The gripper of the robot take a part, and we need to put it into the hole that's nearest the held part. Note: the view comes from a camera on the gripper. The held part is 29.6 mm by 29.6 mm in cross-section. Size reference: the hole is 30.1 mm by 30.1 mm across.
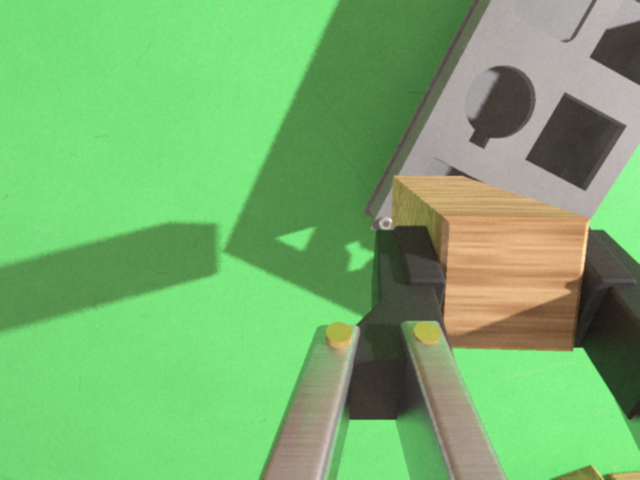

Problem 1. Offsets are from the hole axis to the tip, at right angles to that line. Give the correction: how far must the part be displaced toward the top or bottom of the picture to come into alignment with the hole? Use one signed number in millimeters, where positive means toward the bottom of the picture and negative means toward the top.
-1 mm
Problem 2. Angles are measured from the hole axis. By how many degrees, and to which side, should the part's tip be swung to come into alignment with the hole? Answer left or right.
3 degrees, left
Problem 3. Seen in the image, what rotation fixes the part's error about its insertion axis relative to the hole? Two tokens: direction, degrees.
clockwise 26
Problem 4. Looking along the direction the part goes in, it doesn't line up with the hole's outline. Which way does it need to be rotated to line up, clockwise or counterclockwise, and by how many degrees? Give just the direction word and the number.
clockwise 26
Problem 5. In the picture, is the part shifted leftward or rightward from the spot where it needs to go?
It's shifted leftward.
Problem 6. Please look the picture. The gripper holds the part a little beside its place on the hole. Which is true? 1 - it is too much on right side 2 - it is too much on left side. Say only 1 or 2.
2
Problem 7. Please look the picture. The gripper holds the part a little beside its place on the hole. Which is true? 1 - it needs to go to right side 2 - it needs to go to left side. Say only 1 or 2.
1
